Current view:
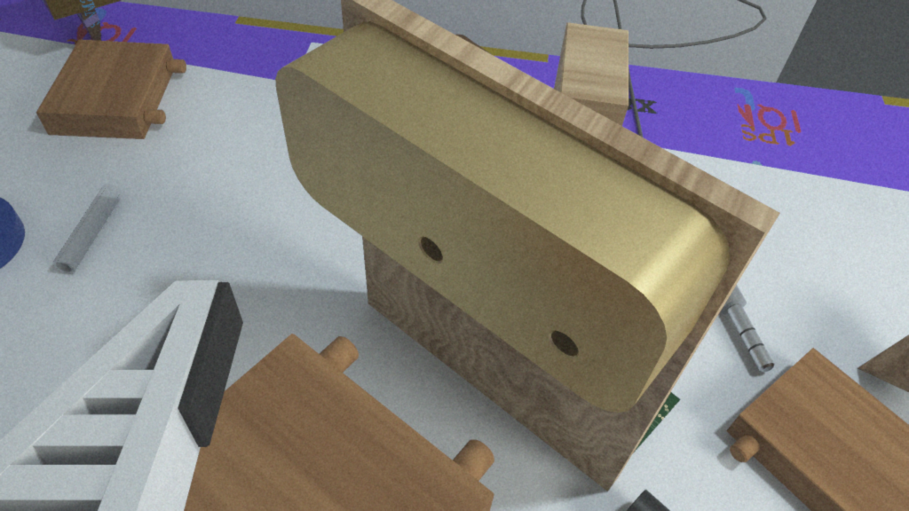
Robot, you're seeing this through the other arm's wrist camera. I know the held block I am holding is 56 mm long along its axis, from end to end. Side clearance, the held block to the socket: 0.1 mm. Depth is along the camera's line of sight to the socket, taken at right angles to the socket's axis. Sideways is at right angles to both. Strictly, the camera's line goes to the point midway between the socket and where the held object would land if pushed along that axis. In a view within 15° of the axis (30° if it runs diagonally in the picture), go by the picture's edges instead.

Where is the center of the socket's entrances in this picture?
(493, 295)
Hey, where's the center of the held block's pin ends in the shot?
(413, 395)
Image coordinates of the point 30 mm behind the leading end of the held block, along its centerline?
(318, 495)
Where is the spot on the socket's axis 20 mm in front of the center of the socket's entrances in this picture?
(438, 349)
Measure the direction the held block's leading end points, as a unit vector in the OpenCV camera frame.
[0.62, -0.58, 0.52]
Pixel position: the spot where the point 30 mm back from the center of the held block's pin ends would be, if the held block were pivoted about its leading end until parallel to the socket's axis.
(315, 492)
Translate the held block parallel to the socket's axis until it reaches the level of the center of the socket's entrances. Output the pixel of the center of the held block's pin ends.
(489, 319)
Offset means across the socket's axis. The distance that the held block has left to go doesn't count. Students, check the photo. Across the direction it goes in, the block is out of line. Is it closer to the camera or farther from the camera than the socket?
Farther
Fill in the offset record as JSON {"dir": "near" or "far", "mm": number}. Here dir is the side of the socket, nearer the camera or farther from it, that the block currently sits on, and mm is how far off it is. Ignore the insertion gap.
{"dir": "far", "mm": 10}
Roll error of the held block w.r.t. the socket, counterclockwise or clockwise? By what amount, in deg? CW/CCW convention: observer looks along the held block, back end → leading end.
0°
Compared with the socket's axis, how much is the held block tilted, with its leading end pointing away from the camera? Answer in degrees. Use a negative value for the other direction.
1
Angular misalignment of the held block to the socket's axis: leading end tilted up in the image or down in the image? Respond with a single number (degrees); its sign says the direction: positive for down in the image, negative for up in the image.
-1
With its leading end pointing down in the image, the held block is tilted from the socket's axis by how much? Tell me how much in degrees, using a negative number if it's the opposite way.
-1
